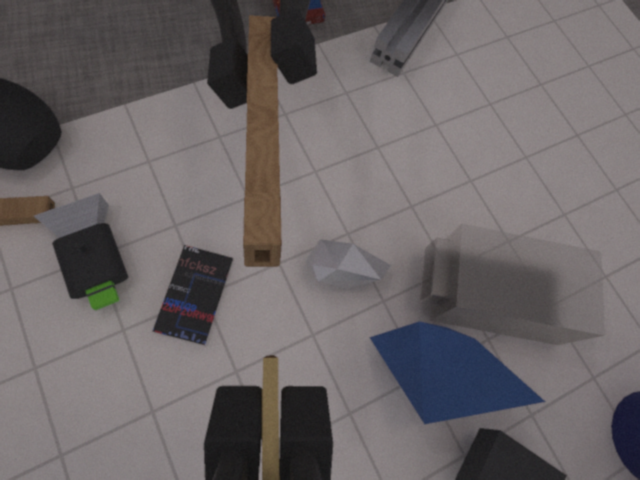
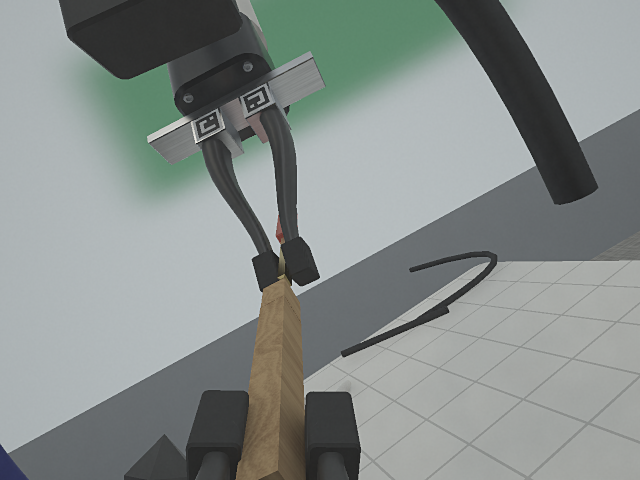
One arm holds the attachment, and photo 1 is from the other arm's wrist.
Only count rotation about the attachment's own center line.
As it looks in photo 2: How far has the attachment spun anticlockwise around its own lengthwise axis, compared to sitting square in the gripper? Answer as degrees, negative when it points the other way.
31
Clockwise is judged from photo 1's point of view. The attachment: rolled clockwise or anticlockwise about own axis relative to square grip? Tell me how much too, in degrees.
clockwise, 31°
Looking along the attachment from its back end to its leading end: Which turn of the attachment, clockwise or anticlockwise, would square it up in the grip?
clockwise
